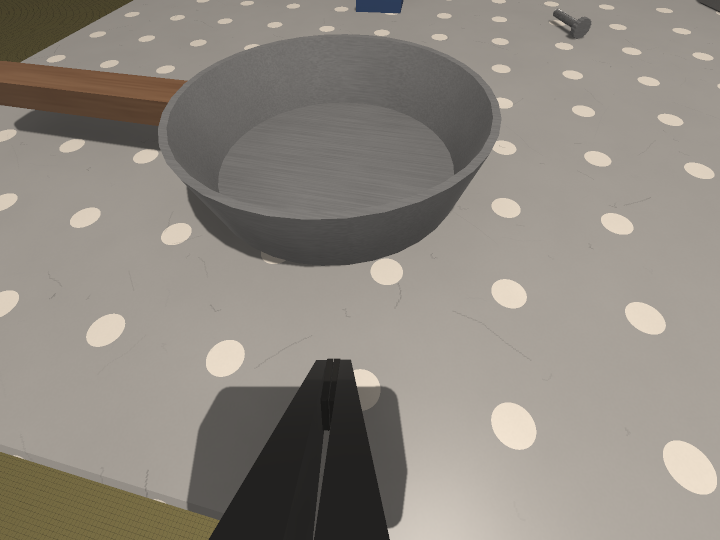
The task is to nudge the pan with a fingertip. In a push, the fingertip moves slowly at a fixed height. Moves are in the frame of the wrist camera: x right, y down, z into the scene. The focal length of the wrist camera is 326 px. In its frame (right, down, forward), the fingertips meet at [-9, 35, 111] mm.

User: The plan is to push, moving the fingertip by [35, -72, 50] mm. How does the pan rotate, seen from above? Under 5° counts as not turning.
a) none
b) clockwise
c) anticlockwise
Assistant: c

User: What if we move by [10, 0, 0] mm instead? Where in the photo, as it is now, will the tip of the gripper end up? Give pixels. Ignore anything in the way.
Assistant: [364, 371]
